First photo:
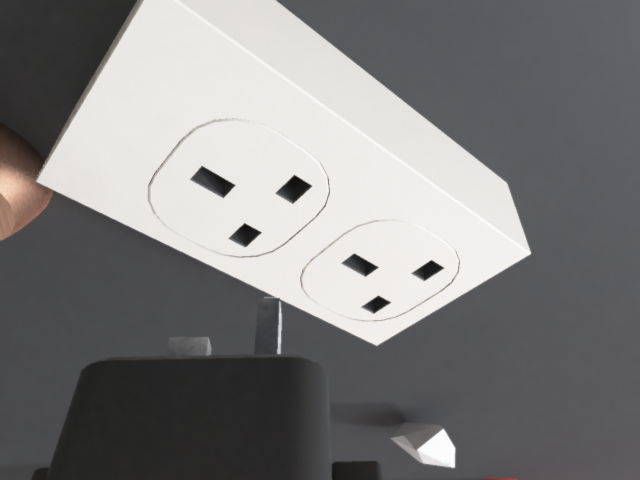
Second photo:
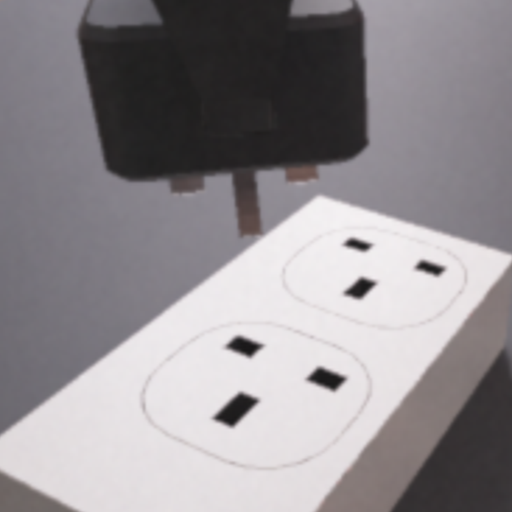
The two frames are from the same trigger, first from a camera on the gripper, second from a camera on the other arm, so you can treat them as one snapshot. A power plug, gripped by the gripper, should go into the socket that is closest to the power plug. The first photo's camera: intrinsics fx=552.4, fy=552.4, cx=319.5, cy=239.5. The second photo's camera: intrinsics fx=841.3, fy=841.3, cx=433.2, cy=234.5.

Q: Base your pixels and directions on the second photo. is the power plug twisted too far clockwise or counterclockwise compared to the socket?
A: counterclockwise
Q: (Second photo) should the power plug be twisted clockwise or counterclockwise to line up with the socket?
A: clockwise
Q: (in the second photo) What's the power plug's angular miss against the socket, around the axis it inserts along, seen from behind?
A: 40 degrees counterclockwise
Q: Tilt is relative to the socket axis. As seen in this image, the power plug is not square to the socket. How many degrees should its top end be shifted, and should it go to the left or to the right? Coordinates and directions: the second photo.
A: 2 degrees, to the right
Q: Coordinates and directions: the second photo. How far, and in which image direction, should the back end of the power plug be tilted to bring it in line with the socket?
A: 2° to the right
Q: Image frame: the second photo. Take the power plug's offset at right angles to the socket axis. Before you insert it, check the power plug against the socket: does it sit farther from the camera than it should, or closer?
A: Farther
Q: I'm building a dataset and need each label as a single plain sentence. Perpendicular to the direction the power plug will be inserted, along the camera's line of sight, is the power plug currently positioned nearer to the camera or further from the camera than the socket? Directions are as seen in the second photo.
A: It is positioned further from the camera.
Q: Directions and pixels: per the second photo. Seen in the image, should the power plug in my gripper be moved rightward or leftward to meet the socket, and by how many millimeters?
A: Leftward, 1 mm
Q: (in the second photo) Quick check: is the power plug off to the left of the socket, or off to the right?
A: It's off to the right.
